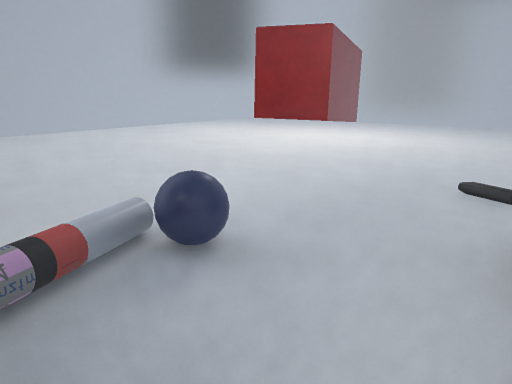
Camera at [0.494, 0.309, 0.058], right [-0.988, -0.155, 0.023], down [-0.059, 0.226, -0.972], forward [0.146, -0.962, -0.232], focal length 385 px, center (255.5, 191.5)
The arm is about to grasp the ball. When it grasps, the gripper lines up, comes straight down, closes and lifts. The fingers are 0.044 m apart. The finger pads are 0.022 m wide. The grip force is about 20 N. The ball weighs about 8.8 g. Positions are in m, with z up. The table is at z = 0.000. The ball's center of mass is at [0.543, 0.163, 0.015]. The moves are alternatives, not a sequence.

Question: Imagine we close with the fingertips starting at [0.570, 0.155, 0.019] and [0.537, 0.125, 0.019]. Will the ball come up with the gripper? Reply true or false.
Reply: false

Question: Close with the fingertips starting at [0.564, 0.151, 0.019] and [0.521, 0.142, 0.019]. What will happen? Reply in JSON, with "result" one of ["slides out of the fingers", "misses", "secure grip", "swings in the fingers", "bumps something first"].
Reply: {"result": "slides out of the fingers"}
